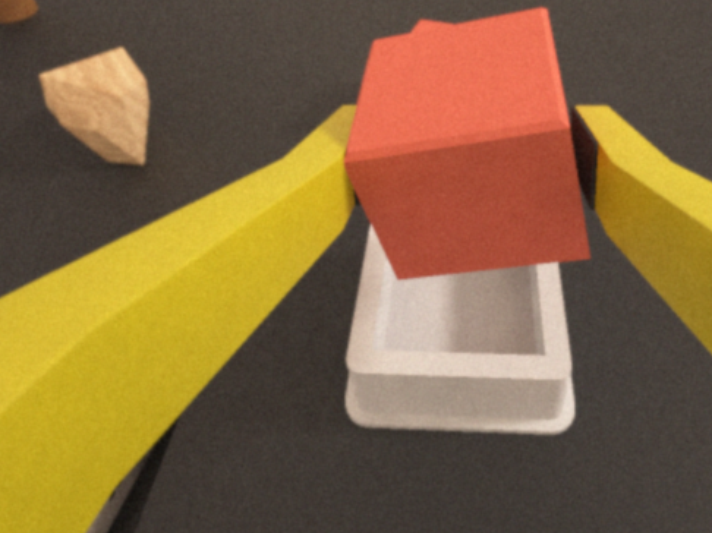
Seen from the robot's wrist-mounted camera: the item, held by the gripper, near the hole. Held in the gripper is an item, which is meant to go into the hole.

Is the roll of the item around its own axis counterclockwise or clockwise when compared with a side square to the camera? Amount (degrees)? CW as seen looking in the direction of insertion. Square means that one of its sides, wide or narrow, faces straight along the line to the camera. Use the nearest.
clockwise, 11°

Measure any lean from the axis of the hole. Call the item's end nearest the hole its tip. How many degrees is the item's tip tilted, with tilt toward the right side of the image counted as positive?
12°

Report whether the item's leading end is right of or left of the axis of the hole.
right

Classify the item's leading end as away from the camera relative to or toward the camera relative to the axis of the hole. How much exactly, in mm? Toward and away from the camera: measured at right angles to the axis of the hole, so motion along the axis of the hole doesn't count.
0 mm

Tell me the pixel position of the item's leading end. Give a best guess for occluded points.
(490, 201)

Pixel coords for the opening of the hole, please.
(459, 279)

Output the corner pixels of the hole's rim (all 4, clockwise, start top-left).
(391, 219), (532, 221), (545, 355), (371, 350)

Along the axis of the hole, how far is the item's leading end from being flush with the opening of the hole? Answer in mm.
23 mm

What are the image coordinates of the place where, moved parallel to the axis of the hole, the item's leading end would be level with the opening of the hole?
(487, 281)

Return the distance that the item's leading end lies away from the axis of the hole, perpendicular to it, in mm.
6 mm
